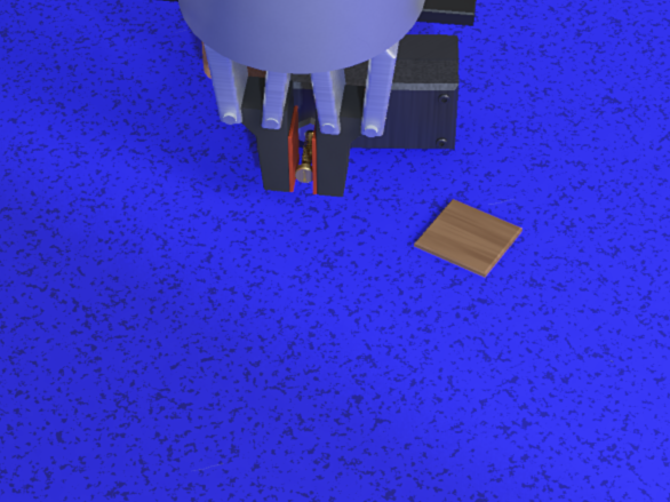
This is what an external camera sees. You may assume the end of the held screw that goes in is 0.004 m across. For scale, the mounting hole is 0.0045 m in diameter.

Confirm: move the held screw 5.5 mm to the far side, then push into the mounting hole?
No. Swing the held screw's rear end 4° right, pivoting on its tip. Then make that move, and push it straight in.

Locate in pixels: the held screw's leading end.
[310, 136]

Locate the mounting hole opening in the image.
[310, 134]

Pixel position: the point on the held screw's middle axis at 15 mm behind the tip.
[306, 162]

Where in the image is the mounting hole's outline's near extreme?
[310, 129]

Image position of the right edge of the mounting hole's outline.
[316, 134]

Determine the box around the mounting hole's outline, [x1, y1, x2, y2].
[304, 129, 316, 138]

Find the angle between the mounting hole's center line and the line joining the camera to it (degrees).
41

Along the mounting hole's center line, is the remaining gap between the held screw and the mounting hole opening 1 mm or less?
no

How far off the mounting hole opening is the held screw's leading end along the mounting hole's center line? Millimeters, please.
7.6 mm

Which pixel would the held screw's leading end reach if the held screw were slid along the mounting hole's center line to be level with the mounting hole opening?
[310, 123]

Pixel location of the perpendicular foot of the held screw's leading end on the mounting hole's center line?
[310, 147]

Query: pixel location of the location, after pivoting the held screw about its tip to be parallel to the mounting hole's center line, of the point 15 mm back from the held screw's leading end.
[309, 163]
